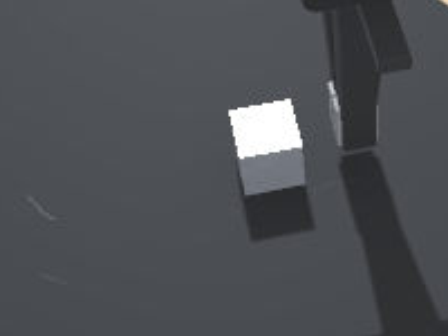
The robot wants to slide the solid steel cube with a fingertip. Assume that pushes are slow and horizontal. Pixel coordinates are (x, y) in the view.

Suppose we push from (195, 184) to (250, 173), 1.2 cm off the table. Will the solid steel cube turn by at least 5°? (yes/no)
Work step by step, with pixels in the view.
In the view, it goes mostly right.
The center of mass is at (267, 147).
The push's line passes below the center of mass.
Pushing right, below the center of mass, turns it counterclockwise.
Answer: yes
